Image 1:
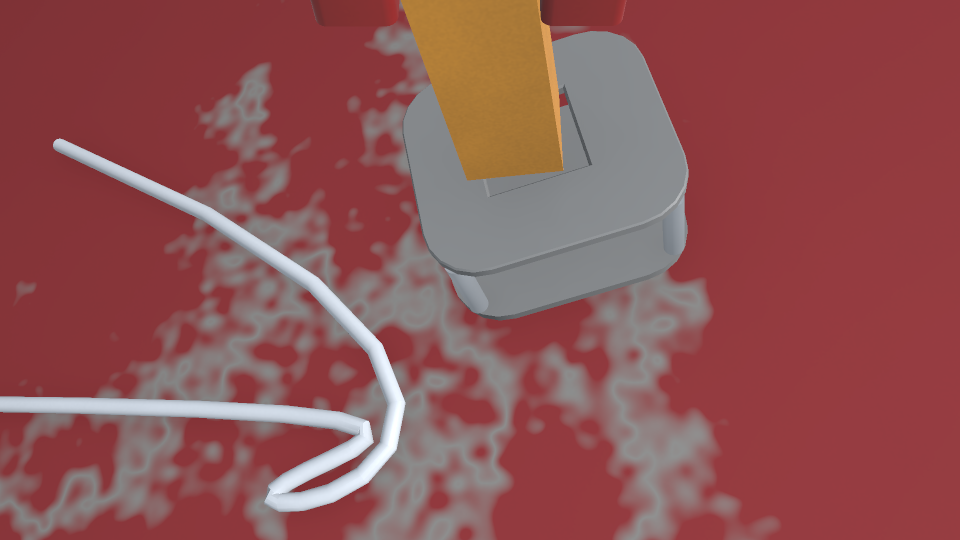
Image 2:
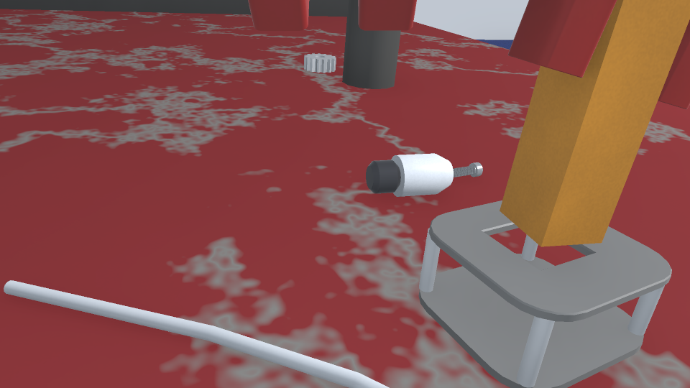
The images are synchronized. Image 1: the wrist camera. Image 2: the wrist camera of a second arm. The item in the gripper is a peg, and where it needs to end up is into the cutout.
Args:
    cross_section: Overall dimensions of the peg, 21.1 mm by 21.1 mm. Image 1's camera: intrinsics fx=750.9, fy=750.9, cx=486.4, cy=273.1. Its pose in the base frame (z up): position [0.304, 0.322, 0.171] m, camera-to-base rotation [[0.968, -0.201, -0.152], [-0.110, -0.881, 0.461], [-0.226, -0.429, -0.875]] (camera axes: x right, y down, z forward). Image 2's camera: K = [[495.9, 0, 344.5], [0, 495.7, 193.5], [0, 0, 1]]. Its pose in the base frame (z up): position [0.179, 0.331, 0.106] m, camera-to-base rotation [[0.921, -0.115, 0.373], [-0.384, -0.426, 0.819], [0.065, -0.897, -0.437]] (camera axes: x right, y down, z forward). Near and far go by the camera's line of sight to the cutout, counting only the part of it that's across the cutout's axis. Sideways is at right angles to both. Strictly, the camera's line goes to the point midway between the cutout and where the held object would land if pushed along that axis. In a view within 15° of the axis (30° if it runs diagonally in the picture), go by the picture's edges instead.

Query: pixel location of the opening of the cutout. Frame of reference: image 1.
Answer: (526, 139)
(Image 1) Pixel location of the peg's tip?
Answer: (513, 135)
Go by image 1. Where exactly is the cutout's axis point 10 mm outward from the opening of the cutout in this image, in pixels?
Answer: (519, 113)
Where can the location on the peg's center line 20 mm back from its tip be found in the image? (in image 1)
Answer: (499, 76)
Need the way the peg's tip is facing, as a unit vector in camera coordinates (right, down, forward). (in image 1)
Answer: [0.18, 0.43, 0.89]
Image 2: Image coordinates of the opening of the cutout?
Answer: (537, 241)
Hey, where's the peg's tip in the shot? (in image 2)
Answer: (548, 226)
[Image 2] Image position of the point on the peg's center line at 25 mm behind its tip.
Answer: (574, 148)
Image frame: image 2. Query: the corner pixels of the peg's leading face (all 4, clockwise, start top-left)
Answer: (499, 210), (555, 208), (601, 242), (541, 246)
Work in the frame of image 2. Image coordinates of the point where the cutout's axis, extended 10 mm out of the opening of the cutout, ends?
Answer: (544, 213)
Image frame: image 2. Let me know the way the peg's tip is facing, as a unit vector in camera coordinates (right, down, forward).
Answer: [-0.12, 0.90, 0.43]
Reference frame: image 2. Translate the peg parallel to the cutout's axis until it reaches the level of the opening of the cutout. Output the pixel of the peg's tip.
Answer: (542, 249)
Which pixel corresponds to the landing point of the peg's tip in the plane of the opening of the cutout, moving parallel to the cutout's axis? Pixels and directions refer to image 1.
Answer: (520, 156)
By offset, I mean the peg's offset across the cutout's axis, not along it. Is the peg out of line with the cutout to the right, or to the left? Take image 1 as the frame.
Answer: left
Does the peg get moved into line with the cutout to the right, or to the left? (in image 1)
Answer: right
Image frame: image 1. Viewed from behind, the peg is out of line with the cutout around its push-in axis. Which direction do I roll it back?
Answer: Counterclockwise
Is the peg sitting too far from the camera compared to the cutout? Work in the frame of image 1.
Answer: No
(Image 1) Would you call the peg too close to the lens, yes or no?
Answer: Yes
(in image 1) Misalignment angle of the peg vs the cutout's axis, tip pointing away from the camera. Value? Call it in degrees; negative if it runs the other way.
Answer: 1
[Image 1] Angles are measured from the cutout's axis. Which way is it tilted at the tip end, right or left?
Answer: left
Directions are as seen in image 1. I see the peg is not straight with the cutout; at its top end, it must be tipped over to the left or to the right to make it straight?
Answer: It must be tipped to the left.
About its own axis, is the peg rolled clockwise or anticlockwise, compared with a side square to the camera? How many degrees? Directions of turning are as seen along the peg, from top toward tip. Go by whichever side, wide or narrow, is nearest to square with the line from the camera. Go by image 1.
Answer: 10 deg clockwise
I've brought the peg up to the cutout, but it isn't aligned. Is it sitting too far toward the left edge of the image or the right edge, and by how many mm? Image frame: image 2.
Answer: The right edge, 2.0 mm
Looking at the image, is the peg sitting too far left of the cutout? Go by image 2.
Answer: No
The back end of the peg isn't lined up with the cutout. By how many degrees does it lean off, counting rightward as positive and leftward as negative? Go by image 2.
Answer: +2°
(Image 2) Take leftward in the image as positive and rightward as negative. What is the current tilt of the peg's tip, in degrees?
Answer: 2°
